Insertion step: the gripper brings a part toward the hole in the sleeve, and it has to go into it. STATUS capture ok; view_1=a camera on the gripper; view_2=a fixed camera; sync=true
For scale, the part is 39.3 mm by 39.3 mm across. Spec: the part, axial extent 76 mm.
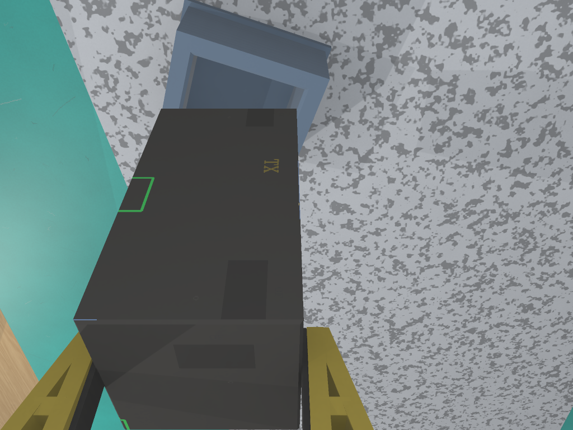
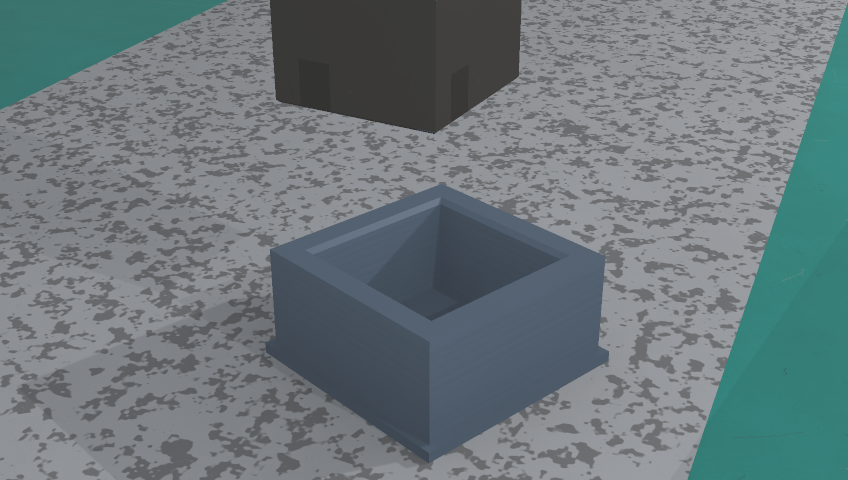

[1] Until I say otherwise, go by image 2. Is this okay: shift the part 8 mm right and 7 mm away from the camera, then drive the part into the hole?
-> Not yet. Twist the part 18° clockwise, as seen from its tail end. Then make that move, and slide it straight in.
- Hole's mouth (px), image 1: [235, 122]
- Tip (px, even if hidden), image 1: [233, 163]
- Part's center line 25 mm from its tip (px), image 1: [226, 214]
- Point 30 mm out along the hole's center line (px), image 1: [229, 165]
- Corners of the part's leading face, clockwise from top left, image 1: [164, 109], [294, 109], [293, 209], [182, 209]
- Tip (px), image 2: [400, 90]
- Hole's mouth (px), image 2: [436, 252]
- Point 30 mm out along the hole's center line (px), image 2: [437, 138]
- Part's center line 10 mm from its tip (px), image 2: [400, 46]
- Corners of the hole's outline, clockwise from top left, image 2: [312, 250], [440, 199], [561, 255], [431, 316]
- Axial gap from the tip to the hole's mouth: 44 mm
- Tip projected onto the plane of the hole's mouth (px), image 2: [402, 266]
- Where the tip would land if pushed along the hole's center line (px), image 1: [243, 98]
